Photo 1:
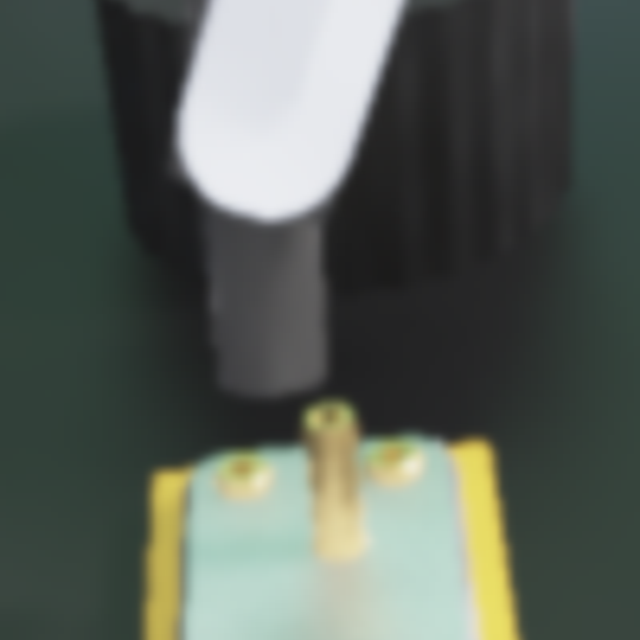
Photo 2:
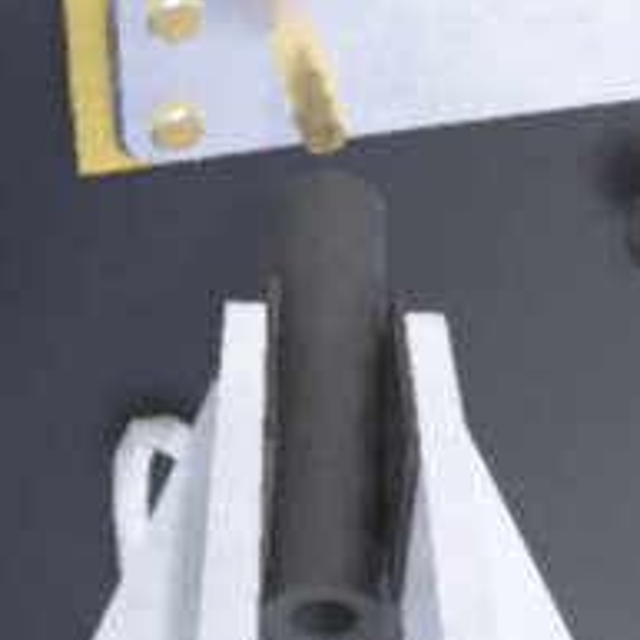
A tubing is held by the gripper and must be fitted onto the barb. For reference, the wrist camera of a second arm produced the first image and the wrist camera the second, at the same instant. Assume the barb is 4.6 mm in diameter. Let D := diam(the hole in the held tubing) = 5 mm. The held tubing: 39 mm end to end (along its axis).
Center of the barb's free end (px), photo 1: (328, 417)
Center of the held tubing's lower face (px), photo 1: (273, 380)
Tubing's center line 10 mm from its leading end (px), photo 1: (263, 251)
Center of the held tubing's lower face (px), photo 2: (330, 204)
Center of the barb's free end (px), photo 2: (325, 137)
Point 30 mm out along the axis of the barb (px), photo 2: (421, 432)
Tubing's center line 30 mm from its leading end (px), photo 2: (325, 509)
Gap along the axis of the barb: 4 mm
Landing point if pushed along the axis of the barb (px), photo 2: (320, 173)
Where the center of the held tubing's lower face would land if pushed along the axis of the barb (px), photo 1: (277, 420)
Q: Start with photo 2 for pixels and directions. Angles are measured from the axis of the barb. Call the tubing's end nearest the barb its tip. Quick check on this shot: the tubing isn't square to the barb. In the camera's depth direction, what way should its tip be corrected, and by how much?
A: Toward the camera, 4.4°
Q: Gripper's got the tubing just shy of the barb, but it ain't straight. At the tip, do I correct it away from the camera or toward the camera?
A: Toward
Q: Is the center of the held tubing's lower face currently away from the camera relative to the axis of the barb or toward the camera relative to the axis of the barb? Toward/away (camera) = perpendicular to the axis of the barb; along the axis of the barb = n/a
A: Away
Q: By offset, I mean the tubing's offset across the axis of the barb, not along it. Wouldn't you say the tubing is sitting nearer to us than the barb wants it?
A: No
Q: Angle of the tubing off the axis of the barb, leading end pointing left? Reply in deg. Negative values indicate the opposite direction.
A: -13.2
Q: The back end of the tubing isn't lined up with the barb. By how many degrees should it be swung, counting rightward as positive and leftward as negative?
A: +13.2°
